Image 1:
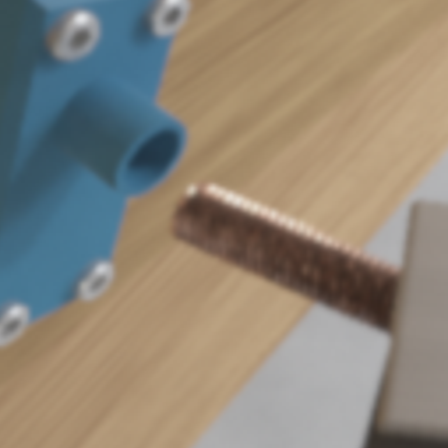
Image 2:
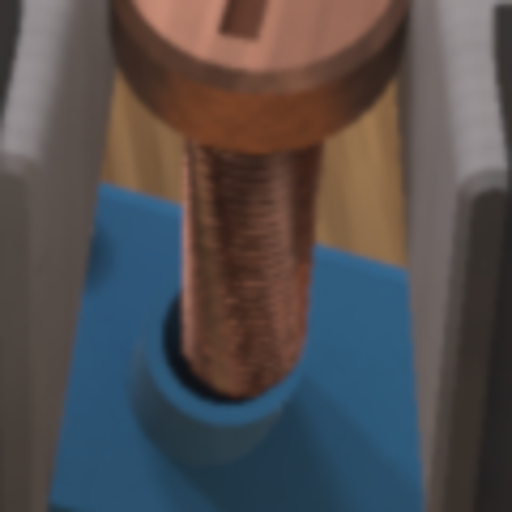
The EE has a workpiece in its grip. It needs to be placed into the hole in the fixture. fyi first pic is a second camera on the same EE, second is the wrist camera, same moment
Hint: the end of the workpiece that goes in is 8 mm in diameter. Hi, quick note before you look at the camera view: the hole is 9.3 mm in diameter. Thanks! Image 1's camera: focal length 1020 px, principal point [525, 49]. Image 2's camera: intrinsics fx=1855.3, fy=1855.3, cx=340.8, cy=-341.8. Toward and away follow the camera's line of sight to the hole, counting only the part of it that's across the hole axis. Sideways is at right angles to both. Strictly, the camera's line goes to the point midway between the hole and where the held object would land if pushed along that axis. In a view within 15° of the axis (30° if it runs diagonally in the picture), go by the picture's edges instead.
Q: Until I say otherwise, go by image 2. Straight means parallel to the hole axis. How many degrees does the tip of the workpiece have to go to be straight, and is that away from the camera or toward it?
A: 4°, away from the camera
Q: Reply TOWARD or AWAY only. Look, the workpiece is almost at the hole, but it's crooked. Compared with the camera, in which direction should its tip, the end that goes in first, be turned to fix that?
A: AWAY
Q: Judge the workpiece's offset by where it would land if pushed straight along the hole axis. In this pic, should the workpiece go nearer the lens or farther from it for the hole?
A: Farther
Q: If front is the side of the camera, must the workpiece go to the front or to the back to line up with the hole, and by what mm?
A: To the back, 3 mm.
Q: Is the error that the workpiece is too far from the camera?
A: No
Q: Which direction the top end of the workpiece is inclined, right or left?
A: It is inclined to the left.
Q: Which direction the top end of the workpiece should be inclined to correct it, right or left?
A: It should be inclined to the right.
